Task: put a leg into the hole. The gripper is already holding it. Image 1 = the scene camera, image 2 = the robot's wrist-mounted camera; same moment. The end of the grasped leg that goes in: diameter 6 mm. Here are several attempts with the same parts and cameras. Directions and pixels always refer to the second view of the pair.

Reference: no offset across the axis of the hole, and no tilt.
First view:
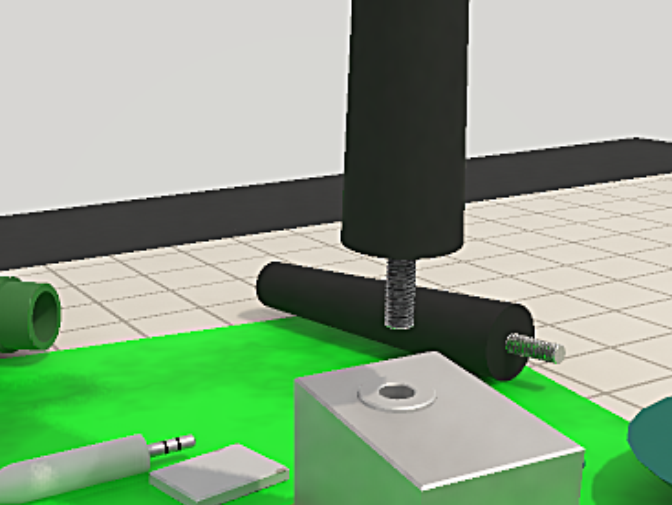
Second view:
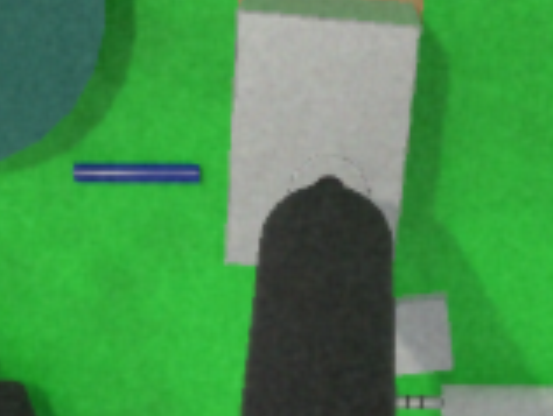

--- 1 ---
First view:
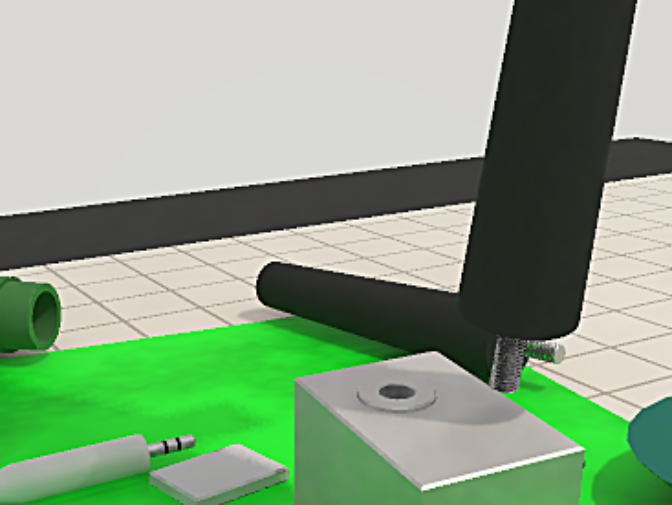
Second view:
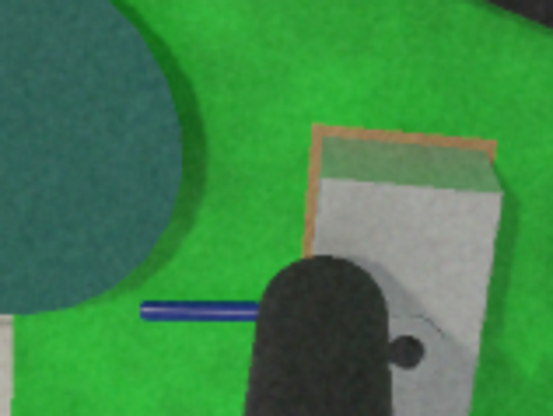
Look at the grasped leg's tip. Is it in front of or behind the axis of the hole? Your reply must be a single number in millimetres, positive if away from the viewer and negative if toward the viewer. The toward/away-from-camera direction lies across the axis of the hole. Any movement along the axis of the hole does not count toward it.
-14.1
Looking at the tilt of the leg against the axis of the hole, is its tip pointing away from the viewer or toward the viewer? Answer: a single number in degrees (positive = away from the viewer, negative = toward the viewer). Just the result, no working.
+9
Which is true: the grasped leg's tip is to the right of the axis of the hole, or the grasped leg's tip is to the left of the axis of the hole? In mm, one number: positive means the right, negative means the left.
-15.9
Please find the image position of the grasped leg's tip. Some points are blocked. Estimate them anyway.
(323,296)
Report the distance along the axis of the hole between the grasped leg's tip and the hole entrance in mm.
2.4 mm

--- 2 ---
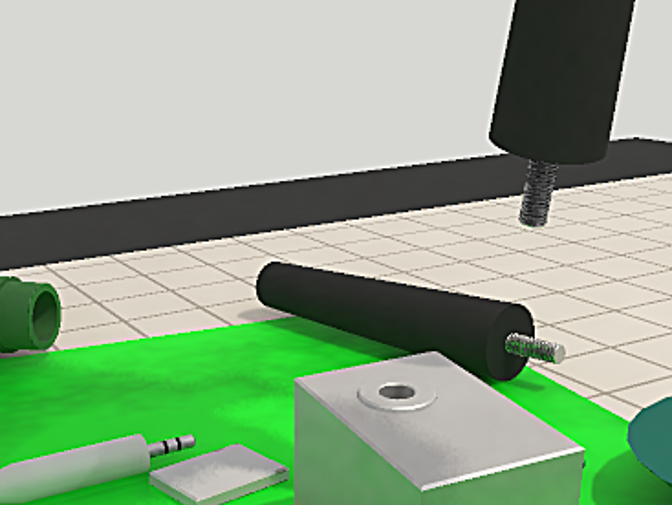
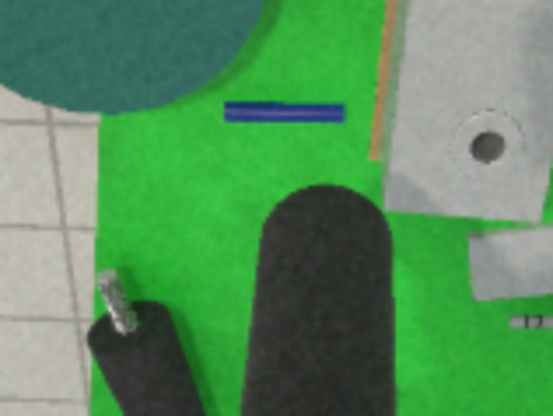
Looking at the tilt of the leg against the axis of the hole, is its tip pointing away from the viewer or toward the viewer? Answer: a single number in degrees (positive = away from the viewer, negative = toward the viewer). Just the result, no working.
+8
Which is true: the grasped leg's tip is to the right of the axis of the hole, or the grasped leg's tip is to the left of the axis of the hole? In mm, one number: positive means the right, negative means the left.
-33.6
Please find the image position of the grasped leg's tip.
(327,216)
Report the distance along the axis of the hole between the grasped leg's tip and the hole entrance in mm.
30.4 mm

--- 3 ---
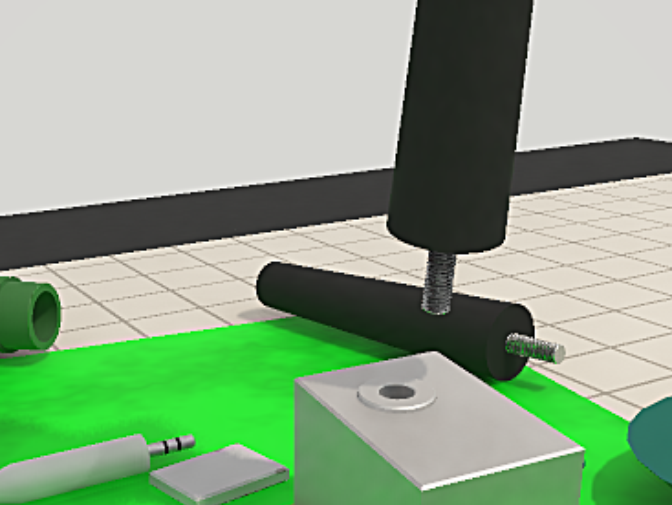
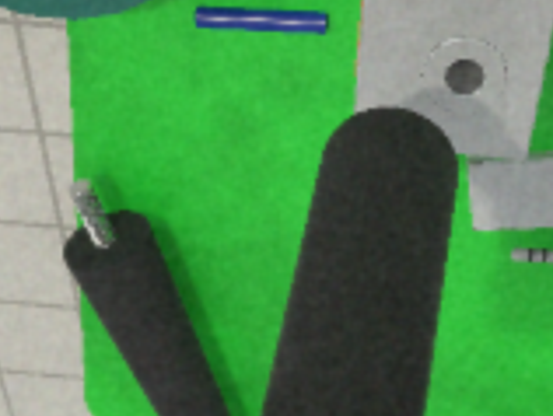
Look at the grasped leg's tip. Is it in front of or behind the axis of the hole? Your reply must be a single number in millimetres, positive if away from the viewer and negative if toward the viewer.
+4.3
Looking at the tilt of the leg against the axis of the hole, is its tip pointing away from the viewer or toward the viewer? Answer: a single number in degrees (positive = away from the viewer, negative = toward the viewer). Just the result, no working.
+6
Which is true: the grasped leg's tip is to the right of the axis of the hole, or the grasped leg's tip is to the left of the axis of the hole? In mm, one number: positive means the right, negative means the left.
-11.5
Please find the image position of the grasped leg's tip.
(396,131)
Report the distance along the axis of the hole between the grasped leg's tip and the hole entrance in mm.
14.5 mm
